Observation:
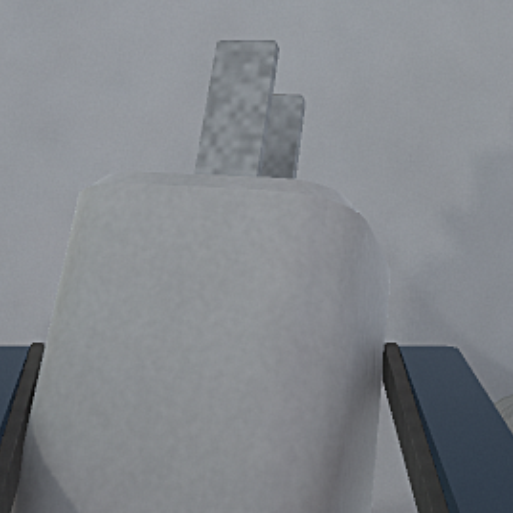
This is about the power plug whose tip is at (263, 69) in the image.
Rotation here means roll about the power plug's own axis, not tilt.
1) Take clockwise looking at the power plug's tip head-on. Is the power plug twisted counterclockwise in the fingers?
no
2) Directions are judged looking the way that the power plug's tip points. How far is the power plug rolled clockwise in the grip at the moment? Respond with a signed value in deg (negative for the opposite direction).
-16
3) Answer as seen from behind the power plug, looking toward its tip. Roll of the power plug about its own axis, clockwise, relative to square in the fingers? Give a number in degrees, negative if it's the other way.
-16
